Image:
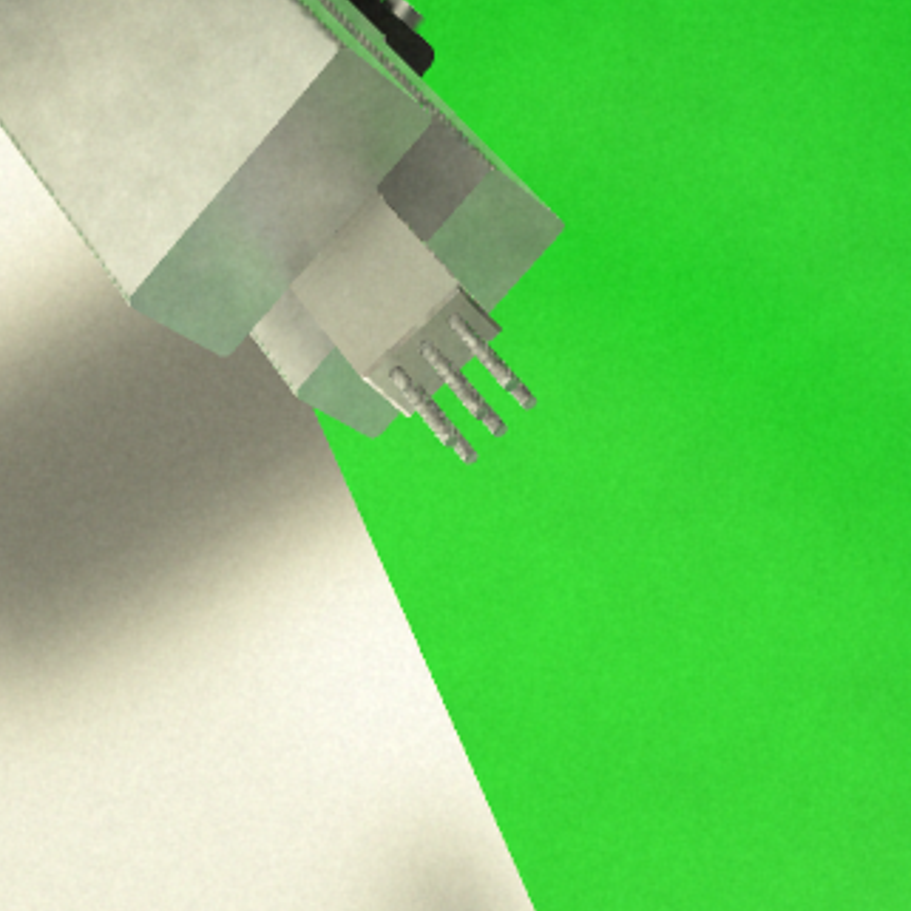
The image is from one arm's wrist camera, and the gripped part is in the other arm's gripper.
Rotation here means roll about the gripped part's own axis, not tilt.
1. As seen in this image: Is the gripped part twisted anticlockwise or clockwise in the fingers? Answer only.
clockwise

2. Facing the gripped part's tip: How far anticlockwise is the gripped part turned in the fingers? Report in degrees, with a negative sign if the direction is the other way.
-7

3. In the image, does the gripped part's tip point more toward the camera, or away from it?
toward
